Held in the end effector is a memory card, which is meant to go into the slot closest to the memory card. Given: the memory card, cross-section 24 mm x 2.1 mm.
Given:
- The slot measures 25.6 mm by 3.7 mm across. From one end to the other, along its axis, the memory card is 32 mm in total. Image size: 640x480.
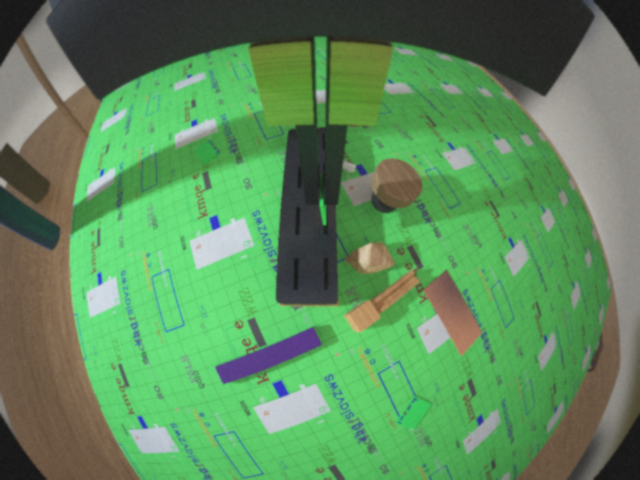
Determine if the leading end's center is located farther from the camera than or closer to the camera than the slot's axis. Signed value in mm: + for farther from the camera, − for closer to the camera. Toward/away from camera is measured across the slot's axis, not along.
0.7
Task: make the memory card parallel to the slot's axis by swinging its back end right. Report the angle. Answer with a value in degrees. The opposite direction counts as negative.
2
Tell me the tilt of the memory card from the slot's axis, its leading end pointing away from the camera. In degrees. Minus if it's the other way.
0
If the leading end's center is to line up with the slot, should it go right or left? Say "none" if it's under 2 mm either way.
none
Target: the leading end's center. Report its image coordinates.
x=324, y=210
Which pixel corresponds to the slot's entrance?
x=325, y=220
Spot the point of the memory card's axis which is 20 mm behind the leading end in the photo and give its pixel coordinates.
x=322, y=197
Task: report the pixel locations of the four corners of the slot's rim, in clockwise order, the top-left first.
x=323, y=206, x=327, y=206, x=328, y=234, x=323, y=234
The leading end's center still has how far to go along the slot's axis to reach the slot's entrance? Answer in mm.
16.1 mm
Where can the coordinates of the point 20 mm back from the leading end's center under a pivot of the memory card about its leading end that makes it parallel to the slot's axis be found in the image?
x=323, y=197
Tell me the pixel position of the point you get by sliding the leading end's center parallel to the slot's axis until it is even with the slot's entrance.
x=325, y=219
